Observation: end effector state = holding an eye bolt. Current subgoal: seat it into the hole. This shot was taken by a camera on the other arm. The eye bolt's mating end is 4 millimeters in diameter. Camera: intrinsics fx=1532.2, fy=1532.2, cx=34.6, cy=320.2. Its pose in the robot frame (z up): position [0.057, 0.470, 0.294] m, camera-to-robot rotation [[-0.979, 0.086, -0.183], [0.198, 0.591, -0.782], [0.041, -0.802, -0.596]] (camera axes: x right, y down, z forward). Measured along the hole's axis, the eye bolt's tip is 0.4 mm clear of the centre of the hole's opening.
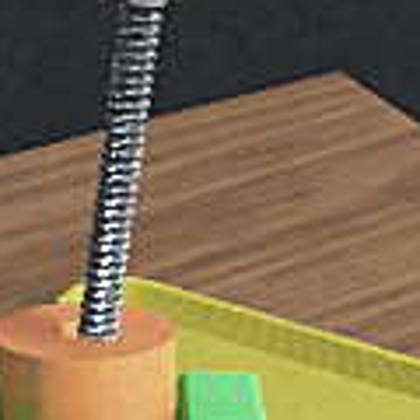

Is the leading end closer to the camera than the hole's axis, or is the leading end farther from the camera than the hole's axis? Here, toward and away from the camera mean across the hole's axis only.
Closer
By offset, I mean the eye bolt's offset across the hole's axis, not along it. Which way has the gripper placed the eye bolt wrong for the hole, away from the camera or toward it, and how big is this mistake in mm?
Toward the camera, 3.3 mm.
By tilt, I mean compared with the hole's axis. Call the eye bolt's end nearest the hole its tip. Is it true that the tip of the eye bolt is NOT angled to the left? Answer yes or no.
no
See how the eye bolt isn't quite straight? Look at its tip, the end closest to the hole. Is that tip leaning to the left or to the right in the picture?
Left
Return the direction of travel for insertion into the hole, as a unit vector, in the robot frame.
[0.00, 0.32, -0.95]
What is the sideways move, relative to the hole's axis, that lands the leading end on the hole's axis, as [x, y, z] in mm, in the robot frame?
[0.4, -3.3, -1.1]
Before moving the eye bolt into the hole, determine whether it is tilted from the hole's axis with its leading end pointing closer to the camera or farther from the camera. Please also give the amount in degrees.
Farther, 1°
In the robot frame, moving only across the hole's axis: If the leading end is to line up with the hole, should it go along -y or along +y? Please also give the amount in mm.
-y, 3.3 mm
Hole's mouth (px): (83, 329)
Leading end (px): (96, 336)
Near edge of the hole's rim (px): (84, 337)
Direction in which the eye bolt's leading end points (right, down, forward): [-0.12, 0.94, 0.33]
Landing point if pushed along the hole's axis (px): (96, 340)
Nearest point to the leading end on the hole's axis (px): (83, 325)
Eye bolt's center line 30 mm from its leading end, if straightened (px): (92, 15)
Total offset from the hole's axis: 3.5 mm
